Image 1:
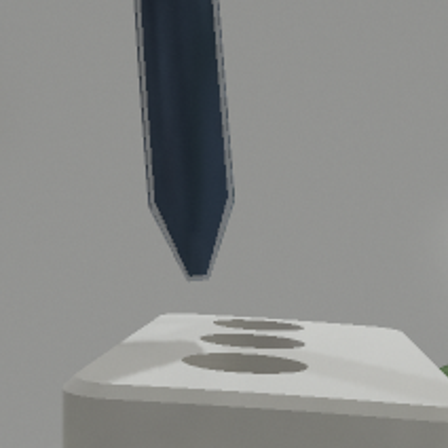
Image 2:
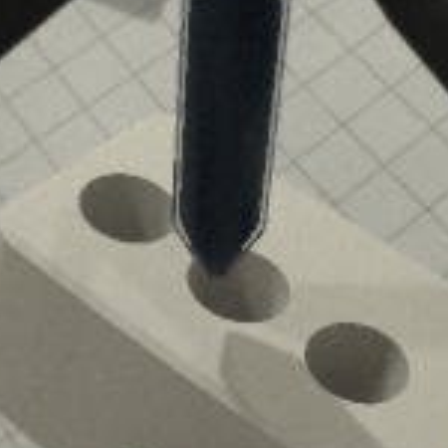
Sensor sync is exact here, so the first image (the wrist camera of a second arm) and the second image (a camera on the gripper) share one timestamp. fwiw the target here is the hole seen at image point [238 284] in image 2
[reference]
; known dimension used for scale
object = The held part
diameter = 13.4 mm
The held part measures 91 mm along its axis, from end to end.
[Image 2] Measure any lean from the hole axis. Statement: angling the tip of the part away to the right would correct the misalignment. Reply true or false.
false
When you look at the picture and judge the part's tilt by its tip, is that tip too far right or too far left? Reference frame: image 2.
The tip is too far right.
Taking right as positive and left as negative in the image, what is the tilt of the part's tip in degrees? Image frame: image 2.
9°
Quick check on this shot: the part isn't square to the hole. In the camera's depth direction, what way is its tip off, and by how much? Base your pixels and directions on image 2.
Away from the camera, 6°
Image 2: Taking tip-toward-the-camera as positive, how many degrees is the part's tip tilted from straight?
-6 degrees
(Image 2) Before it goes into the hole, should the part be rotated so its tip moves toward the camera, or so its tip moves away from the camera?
It should be rotated so its tip moves toward the camera.
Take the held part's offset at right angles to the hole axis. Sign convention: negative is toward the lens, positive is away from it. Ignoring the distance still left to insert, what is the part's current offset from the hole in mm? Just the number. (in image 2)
-8
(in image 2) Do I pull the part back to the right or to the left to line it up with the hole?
right
